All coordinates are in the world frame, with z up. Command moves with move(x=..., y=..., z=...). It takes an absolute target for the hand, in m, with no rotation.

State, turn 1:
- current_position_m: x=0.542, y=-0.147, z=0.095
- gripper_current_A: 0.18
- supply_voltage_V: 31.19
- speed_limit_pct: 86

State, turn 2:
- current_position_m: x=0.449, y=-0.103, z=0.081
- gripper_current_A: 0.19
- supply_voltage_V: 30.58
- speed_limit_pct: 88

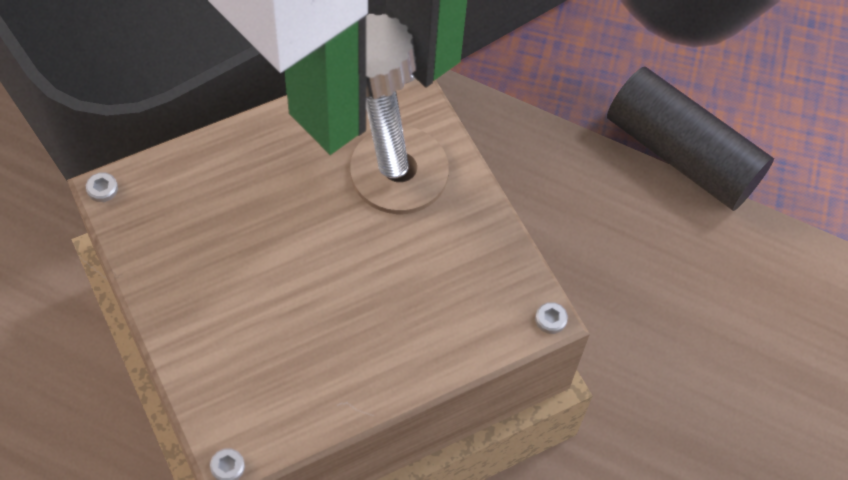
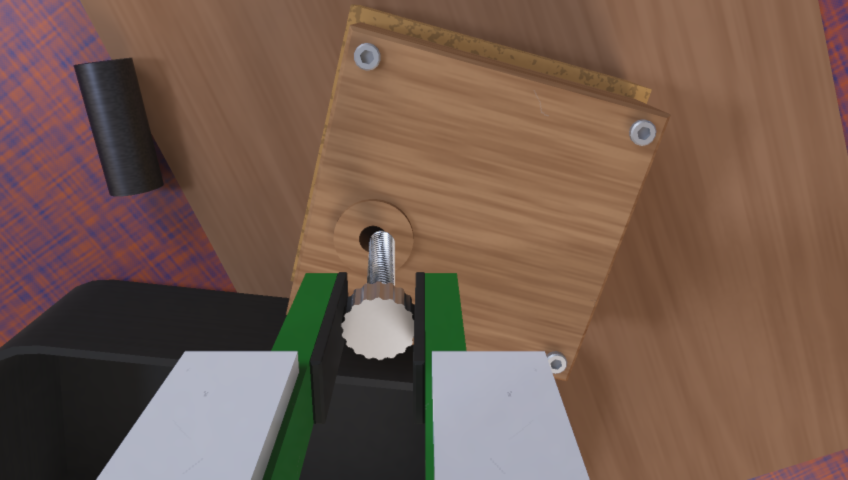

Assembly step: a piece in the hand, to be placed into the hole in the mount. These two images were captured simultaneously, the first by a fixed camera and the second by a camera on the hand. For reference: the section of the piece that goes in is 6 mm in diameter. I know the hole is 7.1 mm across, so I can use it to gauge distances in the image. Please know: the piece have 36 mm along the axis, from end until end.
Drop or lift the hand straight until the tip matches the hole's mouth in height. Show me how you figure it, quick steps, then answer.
Now at x=0.449, y=-0.103, z=0.081
Move by x=0.000, y=0.000, z=-0.004
x: 0.449 + 0.000 = 0.449
y: -0.103 + 0.000 = -0.103
z: 0.081 - 0.004 = 0.077
Answer: move(x=0.449, y=-0.103, z=0.077)
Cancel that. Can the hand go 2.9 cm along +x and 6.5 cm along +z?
move(x=0.478, y=-0.103, z=0.146)
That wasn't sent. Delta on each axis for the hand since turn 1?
x=-0.093, y=0.044, z=-0.014
